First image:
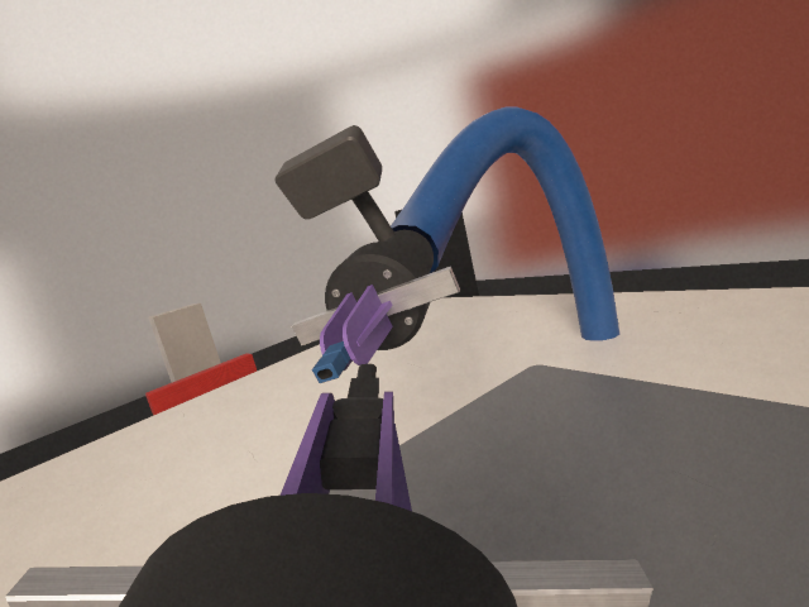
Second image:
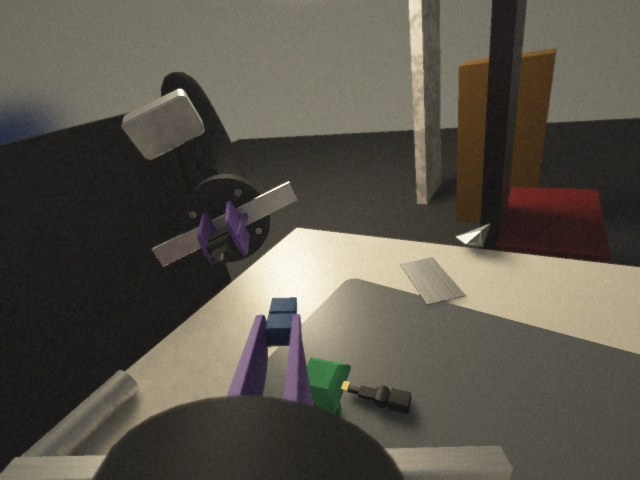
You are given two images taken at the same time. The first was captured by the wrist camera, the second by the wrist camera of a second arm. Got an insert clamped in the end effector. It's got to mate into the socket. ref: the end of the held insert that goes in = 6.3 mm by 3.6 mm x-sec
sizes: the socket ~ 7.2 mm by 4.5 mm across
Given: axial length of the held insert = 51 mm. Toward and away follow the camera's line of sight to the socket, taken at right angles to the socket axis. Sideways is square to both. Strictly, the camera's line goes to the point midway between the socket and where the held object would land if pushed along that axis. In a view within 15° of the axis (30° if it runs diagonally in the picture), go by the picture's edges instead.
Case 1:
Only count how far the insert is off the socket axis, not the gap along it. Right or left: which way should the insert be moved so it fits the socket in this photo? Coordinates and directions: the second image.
right
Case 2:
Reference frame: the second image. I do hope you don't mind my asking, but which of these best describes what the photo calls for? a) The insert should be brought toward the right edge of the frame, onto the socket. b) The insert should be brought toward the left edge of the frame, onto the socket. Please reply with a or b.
a
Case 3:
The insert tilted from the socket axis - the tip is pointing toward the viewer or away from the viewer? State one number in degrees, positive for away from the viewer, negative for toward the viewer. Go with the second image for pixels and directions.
-7
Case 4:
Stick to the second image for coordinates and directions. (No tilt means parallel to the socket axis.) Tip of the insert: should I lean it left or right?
Left.
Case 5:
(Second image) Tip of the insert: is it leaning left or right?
Right.
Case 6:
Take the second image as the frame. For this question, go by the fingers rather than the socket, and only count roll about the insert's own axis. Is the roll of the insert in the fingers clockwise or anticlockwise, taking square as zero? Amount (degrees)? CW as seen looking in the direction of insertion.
0 deg
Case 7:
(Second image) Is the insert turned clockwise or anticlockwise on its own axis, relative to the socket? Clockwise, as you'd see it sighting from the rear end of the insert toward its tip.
clockwise
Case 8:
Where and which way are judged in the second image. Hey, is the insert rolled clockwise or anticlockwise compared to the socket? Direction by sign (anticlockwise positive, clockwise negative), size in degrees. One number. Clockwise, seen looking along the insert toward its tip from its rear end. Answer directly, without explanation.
-23
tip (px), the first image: [367, 368]
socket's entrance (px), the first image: [325, 374]
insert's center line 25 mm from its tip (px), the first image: [361, 409]
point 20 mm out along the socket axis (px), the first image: [306, 400]
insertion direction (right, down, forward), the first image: [0.20, -0.38, 0.90]
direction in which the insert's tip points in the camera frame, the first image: [0.00, -0.35, 0.94]
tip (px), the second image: [219, 264]
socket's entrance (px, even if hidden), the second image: [284, 305]
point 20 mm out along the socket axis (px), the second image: [288, 283]
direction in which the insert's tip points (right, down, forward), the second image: [0.20, 0.29, -0.94]
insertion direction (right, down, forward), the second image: [0.01, 0.34, -0.94]
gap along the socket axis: 0.025 m
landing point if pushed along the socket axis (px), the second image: [203, 289]
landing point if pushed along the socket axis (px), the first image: [384, 336]
